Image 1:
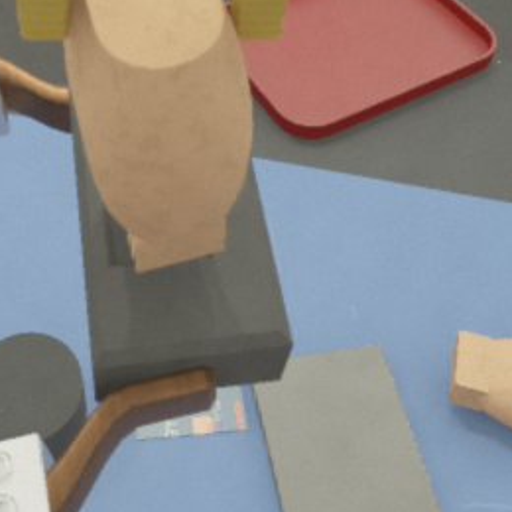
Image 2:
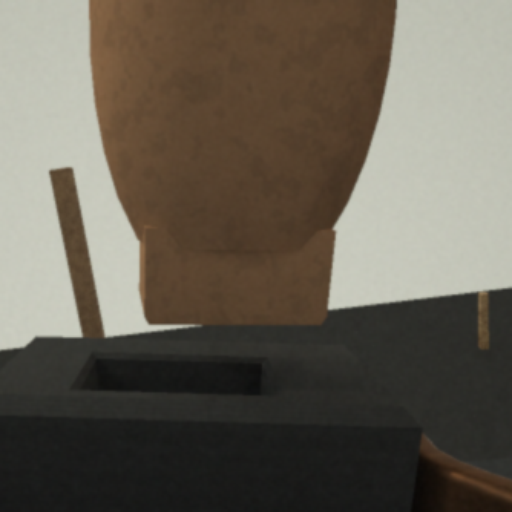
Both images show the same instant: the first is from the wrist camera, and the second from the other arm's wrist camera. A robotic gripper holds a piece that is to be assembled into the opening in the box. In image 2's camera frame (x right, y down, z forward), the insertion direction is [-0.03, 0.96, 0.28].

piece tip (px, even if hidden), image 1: [162, 202]
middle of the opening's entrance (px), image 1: [150, 193]
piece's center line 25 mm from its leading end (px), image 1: [158, 142]
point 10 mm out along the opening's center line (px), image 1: [151, 171]
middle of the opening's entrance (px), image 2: [178, 371]
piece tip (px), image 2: [226, 311]
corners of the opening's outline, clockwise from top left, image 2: [96, 353], [262, 358], [277, 394], [76, 388]
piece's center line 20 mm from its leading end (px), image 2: [232, 189]
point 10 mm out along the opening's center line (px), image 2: [179, 314]
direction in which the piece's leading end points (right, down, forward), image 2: [-0.03, 0.94, 0.33]
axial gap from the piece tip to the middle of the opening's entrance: 11 mm
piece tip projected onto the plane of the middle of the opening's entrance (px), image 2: [223, 370]
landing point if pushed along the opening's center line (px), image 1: [161, 224]
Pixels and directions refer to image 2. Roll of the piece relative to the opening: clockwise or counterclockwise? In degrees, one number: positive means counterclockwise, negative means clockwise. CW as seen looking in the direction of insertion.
7
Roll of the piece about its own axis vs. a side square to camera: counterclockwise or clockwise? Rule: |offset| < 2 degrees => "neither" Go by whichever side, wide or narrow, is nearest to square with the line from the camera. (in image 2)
counterclockwise
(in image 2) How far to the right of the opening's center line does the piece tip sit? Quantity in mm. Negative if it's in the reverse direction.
8
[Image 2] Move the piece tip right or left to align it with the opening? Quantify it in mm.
8 mm left
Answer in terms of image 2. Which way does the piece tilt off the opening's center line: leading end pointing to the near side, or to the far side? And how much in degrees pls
3 degrees to the far side
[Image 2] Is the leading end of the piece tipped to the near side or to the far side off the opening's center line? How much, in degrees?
3 degrees to the far side
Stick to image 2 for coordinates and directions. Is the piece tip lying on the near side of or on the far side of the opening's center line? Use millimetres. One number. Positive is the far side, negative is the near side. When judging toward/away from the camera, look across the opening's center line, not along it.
2
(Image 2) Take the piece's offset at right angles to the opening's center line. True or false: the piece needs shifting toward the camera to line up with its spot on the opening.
True
